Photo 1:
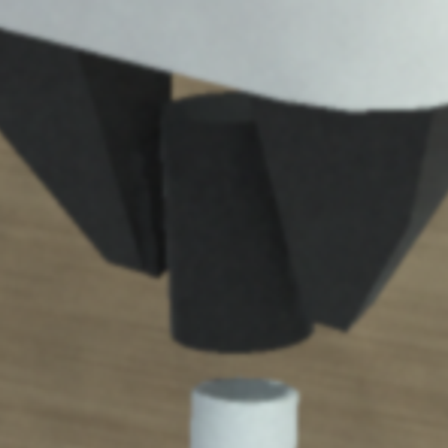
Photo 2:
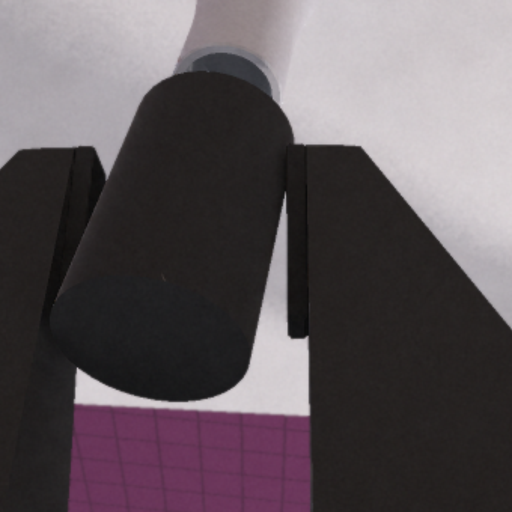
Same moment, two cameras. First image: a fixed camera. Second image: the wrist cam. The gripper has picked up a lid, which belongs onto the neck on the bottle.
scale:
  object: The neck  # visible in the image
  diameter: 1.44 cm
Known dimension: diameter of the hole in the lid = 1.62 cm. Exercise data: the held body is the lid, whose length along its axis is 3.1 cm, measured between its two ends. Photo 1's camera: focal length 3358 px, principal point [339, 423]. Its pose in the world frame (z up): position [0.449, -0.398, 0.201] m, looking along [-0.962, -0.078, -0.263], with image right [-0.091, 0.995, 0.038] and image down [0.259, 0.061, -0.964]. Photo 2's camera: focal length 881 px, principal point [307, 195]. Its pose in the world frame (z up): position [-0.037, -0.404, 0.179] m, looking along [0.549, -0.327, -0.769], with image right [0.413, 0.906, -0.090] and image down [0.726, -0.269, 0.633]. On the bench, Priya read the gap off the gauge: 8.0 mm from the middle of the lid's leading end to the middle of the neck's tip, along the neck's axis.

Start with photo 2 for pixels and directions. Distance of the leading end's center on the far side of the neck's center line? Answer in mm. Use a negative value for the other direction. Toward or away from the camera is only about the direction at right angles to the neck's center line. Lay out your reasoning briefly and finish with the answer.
Photo 2: leading end at [215, 135], neck at [226, 93]
Photo 1: leading end at [242, 334], neck at [245, 390]
Let g be the gap along the axis, d the offset away from photo 2's camera, and s the offset to the right in photo 2
s ≈ 0.2 mm
In photo 2 it looks 5.3 mm out along the axis: 0.56 g + 0.83 d = 5.3
In photo 1 it looks 7.6 mm out along the axis: 0.97 g - 0.17 d - 0.19 s = 7.6
Solving: g = 8.0 mm, d = 1.0 mm
Answer: 1.0
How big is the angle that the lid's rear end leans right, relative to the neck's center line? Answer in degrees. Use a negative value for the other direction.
-1
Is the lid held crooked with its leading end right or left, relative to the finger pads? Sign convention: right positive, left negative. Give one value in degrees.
8
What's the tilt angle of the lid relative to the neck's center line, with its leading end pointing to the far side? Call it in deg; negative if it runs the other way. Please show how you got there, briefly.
If it were straight, the lid would be seen about 37° from end-on
It's seen about 42° from end-on
Its rear end leans 42 - 37 = 5° to the far side, so its leading end points to the near side
Answer: -5
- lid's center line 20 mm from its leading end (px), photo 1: [237, 189]
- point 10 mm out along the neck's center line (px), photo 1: [247, 318]
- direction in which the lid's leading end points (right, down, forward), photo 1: [0.03, 0.95, 0.31]
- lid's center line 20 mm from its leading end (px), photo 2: [177, 256]
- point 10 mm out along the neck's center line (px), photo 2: [212, 138]
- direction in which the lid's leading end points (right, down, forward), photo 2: [0.12, -0.68, 0.72]
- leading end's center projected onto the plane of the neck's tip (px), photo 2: [226, 99]
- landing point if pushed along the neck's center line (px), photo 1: [240, 391]
